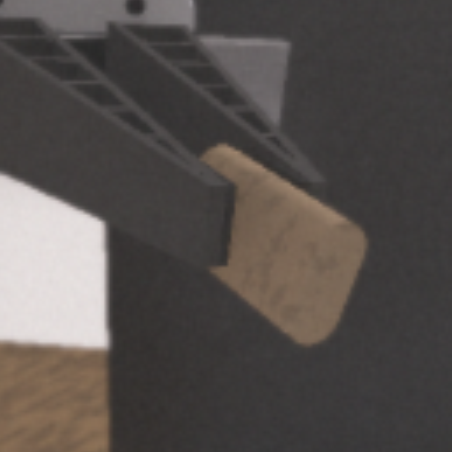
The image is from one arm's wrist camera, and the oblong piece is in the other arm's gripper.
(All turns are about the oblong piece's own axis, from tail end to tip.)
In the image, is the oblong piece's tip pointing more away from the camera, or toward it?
Toward
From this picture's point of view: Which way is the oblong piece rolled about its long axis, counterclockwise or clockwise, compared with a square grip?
Clockwise
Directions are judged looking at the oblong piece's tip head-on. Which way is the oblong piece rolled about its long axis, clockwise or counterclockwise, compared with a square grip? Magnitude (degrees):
15.3° clockwise
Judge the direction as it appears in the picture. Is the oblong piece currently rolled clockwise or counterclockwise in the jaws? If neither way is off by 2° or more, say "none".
Clockwise
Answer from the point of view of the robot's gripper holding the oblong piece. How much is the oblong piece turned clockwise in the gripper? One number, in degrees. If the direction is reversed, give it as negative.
-15.3
